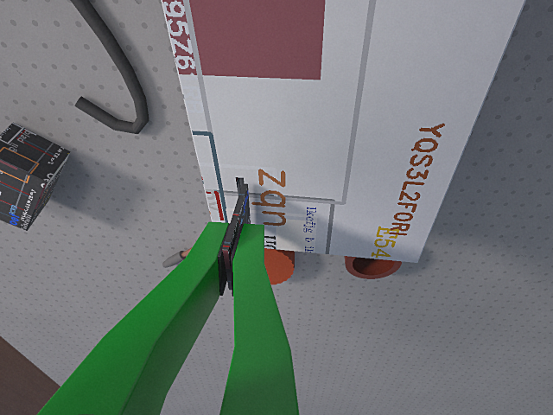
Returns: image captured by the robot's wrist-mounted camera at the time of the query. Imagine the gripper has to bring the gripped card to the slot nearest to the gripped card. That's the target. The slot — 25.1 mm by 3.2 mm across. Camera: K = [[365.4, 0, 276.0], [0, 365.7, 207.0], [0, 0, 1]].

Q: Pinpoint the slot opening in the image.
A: (242, 200)
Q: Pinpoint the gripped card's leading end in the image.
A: (246, 205)
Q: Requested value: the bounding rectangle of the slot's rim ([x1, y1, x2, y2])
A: [235, 177, 248, 222]
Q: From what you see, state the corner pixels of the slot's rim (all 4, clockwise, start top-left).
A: (235, 177), (243, 177), (248, 222), (241, 221)
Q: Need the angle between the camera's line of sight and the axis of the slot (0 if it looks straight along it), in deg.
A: 46°
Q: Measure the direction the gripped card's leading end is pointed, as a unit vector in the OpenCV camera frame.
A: [0.14, -0.71, 0.69]
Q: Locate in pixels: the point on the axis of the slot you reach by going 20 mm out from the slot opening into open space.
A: (231, 238)
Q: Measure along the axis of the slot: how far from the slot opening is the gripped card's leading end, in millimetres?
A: 2.3 mm
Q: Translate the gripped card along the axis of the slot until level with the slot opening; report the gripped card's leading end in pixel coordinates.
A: (248, 201)
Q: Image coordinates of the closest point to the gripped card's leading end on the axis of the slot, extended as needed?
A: (241, 204)
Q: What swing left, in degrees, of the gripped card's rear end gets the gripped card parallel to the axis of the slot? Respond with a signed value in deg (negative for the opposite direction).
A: 0
